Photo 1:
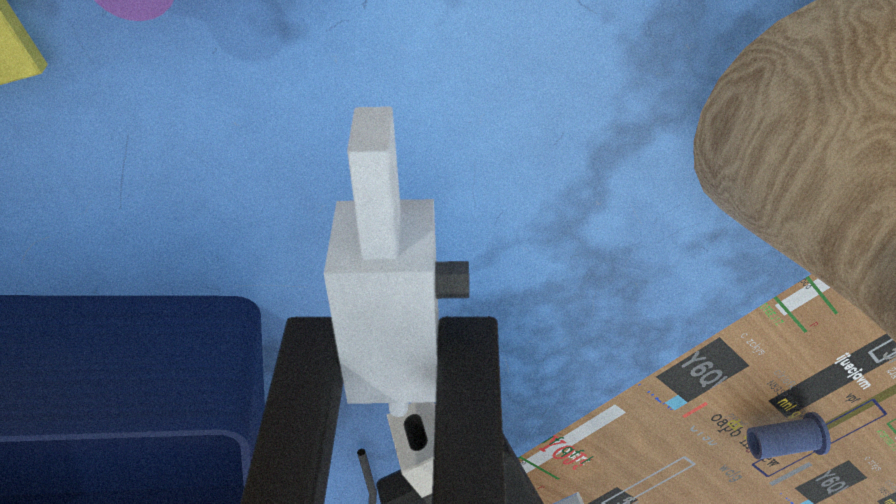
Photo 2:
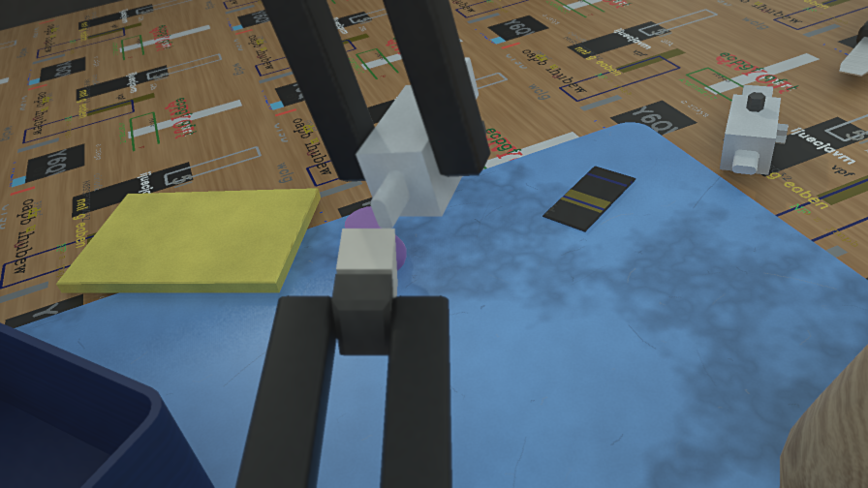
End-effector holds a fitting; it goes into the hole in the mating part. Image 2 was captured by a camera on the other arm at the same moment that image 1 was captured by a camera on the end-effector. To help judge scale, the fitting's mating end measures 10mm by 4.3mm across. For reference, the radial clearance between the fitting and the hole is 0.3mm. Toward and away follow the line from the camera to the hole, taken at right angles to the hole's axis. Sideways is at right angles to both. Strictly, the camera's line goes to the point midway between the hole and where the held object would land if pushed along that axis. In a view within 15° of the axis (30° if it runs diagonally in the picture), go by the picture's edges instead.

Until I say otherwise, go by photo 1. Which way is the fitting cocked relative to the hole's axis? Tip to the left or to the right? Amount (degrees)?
18° left

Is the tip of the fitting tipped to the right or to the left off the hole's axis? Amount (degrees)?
18° left

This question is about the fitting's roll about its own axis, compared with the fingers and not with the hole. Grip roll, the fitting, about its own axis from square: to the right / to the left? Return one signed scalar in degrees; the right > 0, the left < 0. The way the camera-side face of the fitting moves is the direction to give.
1

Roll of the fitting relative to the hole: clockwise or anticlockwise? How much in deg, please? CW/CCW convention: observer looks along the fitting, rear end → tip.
15° clockwise

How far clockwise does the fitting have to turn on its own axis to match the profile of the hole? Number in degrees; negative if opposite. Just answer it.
-15

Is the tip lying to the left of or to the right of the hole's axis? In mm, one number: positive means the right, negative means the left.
1.5

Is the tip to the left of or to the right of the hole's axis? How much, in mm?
1.5 mm right

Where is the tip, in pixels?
x=399, y=399

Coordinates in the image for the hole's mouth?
x=415, y=432

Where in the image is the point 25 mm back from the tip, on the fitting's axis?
x=391, y=324

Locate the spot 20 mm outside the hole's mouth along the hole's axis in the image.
x=383, y=389

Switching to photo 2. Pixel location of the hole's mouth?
x=371, y=255

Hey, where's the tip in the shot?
x=381, y=215

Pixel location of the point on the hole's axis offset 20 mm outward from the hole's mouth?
x=376, y=202

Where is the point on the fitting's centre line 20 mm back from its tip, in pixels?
x=409, y=169

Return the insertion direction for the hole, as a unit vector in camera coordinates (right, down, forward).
[0.00, 0.67, -0.74]

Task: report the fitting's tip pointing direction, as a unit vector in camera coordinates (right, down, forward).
[-0.32, 0.64, -0.69]

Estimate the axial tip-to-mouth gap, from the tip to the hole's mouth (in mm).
14.5

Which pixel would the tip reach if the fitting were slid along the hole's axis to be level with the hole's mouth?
x=377, y=254

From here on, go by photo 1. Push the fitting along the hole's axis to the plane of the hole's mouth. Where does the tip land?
x=421, y=430

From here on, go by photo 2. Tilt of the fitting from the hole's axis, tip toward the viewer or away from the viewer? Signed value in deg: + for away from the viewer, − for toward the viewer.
3

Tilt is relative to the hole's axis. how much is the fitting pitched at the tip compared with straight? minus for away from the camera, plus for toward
-3°

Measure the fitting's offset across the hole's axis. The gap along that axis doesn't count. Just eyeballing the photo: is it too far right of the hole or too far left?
It's too far right.
